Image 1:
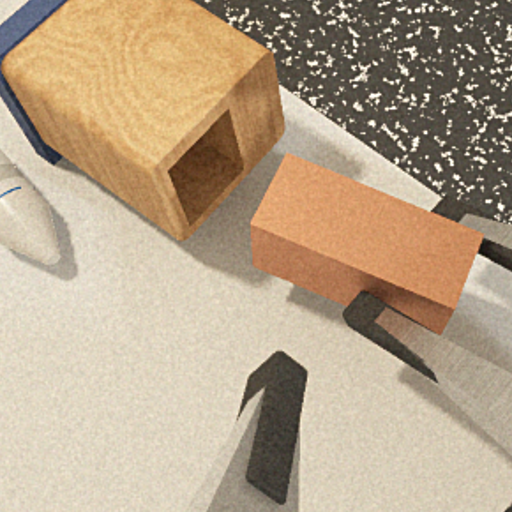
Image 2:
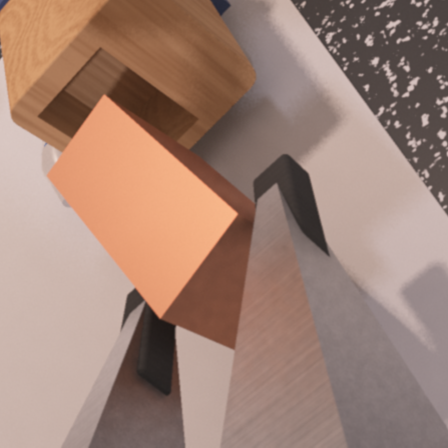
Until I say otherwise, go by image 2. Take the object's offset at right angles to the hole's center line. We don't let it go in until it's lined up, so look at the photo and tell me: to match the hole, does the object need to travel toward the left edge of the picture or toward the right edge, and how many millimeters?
Toward the right edge, 2 mm
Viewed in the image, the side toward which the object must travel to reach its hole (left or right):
Right
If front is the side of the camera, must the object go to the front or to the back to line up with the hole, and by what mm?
To the back, 2 mm.
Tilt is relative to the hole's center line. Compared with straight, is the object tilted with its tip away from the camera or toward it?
It's tilted with its tip away from the camera.
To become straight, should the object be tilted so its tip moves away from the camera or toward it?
It should be tilted so its tip moves toward the camera.
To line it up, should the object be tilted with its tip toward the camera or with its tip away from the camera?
Tilt it 3° with its tip toward the camera.
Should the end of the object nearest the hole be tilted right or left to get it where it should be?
right
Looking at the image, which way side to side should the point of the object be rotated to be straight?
Right
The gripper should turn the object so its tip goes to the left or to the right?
So the tip goes to the right.
